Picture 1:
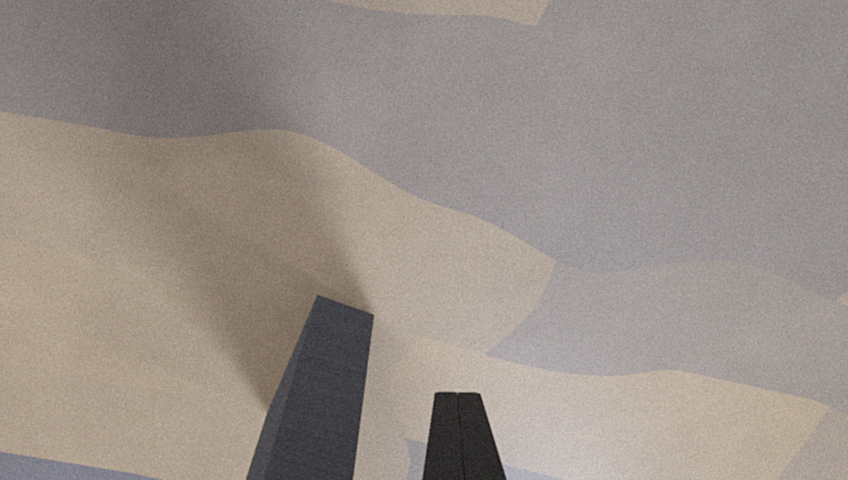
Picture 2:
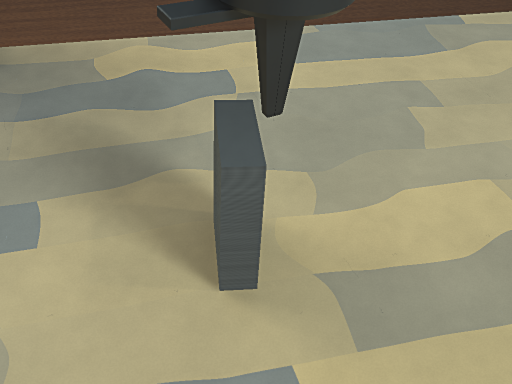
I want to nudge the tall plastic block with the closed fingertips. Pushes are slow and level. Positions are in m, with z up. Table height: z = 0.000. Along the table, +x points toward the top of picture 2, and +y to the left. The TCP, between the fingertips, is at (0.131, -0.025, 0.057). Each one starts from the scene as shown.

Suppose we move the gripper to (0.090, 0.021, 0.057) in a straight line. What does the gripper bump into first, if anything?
The tall plastic block

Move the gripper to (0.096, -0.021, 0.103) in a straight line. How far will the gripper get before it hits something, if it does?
All the way

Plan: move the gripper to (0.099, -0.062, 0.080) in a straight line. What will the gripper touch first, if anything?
Nothing

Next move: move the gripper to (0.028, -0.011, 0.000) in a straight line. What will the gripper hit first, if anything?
The tall plastic block
